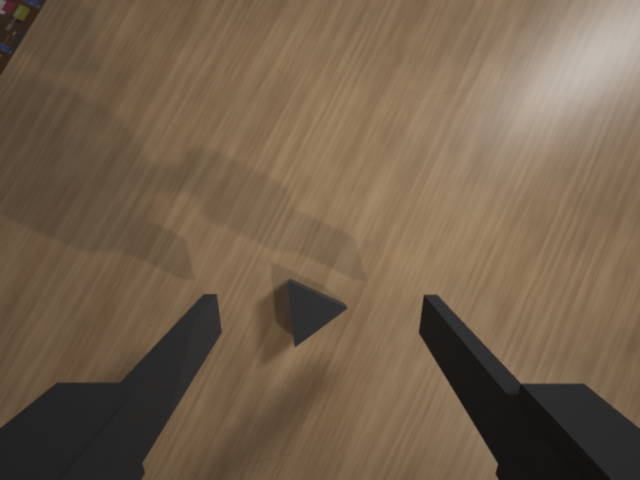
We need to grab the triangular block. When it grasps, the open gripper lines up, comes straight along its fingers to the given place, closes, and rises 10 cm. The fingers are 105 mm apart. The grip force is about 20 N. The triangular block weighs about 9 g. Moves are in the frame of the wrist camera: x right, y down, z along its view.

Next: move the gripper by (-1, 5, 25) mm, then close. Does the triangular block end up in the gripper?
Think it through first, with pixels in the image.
Open fingertips: (234, 308) and (401, 309)
Their height above the table: 9 mm
Way in: clear.
The fingers overlap it by 10 mm from their tips.
Width at the pads: 35 mm
Once gripped, the pads press on it head-on.
Weight: about 9 g
Center of mass: (310, 309)
The pads can hold that.
Answer: Yes.
